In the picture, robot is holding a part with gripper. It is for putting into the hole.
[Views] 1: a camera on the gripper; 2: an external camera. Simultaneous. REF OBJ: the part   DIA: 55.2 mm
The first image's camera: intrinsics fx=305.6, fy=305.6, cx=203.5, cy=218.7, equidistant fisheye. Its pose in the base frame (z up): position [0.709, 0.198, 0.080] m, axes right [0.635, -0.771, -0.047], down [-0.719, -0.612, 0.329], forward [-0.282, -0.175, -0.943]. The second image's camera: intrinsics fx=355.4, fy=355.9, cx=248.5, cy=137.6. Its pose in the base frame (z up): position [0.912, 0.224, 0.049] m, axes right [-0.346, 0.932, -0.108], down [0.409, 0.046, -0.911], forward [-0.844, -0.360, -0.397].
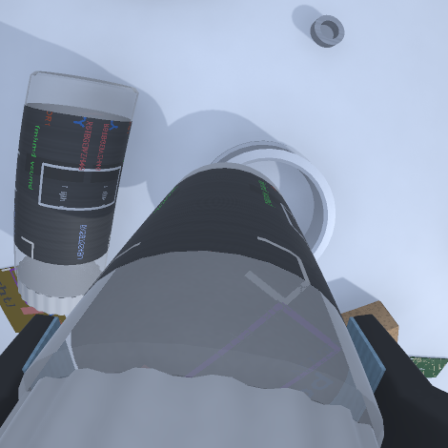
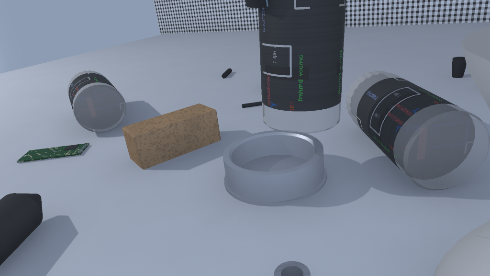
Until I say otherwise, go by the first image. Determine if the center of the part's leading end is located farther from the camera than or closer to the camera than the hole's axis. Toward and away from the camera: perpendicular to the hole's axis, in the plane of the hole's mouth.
Closer
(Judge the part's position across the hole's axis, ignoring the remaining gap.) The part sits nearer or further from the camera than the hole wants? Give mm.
Nearer, 11.8 mm.
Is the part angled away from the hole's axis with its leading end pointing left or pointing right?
Right
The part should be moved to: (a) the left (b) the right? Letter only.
b
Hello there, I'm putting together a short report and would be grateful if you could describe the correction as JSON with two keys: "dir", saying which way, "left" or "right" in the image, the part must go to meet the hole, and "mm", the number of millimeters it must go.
{"dir": "right", "mm": 19.1}
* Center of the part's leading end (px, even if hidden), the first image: (225, 224)
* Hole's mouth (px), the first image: (267, 222)
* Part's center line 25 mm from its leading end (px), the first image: (223, 248)
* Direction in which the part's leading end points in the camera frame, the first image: [0.11, -0.33, 0.94]
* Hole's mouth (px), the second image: (272, 149)
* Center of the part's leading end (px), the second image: (300, 120)
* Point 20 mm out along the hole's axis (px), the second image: (270, 124)
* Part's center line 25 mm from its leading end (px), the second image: (300, 86)
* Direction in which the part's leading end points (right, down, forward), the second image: [0.05, 0.92, 0.38]
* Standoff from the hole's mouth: 20.2 mm
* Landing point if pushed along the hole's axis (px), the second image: (302, 145)
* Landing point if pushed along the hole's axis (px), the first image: (225, 210)
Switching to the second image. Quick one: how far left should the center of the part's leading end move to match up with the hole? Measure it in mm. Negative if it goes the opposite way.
22.3
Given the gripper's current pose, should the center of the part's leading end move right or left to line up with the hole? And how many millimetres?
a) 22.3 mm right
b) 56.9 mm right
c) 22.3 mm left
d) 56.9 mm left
c
